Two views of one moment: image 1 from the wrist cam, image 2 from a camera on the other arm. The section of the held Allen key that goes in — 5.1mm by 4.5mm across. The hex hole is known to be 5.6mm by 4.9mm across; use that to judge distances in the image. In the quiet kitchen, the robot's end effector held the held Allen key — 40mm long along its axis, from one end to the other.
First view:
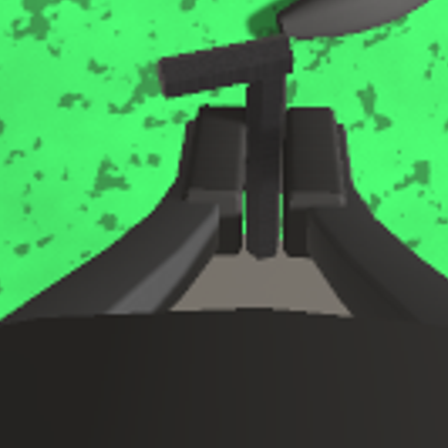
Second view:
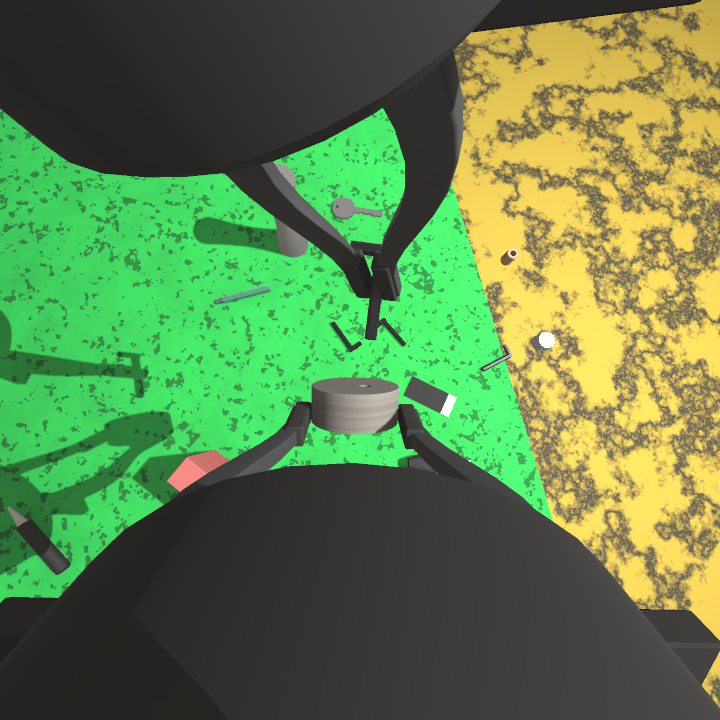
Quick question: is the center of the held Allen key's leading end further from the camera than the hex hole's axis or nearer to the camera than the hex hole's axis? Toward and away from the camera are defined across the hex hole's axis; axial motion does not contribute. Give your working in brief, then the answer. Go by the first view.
The first view: tip at [262, 247], hex hole at [266, 338]
The second view: tip at [370, 339], hex hole at [365, 385]
Let g be the gap along the axis, d the offset away from the first view's camera, and s the offset to the right in the first view
s ≈ 1.3 mm
In the first view it looks 12.4 mm out along the axis: 0.52 g + 0.86 d - 0.01 s = 12.4
In the second view it looks 20.1 mm out along the axis: 0.98 g + 0.2 d - 0.03 s = 20.1
Solving: g = 20.1 mm, d = 2.3 mm
Answer: further

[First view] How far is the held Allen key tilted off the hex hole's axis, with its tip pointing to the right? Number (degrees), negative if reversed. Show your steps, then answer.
Tip at [262, 247]
30 mm back along its center line: [266, 99]
If it were straight, that would be at [243, 105]
The difference has a component of 23.5 px to the right
At about 8.08 px/mm, that's 23.5 / 8.08 = 2.9 mm
Its tail end leans asin(2.9 / 30) = 6° that way, so its tip points to the left
Answer: -6

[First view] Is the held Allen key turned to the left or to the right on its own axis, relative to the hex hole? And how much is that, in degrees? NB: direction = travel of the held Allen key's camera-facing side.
left, 1°

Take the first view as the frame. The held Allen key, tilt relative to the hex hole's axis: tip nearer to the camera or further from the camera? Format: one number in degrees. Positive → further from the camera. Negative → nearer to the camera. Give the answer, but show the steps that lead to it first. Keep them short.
If it were straight, the held Allen key would be seen about 35° from end-on
It's seen about 37° from end-on
Its tail end leans 37 - 35 = 2° further from the camera, so its tip points nearer to the camera
Answer: -2

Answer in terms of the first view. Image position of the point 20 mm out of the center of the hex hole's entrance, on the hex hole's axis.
[255, 262]

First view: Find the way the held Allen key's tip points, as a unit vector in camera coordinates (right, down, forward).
[-0.01, 0.77, 0.64]

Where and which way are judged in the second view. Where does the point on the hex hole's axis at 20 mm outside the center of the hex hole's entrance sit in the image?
[366, 340]

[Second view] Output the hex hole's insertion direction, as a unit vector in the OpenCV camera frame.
[-0.02, 0.99, 0.15]

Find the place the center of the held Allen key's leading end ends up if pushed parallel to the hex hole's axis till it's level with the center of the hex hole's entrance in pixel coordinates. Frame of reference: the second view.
[369, 385]

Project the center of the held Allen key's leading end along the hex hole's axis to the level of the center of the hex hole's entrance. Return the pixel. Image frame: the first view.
[273, 323]
